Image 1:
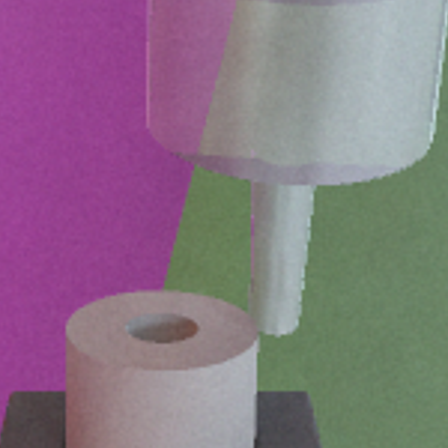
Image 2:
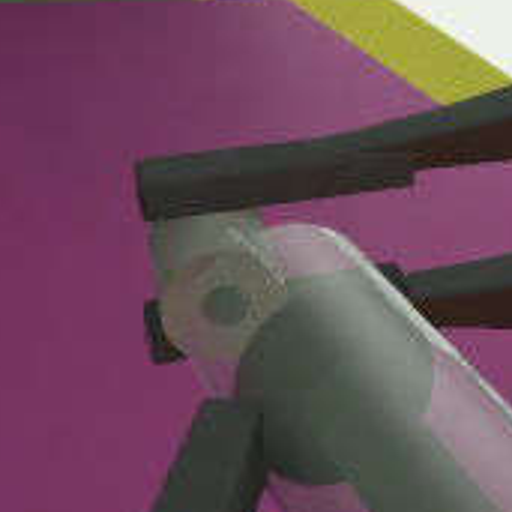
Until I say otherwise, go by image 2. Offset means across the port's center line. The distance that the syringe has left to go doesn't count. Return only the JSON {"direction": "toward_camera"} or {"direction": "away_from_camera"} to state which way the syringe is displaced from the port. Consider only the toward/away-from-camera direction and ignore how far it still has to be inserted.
{"direction": "toward_camera"}

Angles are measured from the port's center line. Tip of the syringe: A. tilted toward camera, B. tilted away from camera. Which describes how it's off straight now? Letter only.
A

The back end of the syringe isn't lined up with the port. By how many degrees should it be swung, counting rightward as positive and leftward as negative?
-11°

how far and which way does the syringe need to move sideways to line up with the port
2.5 mm left
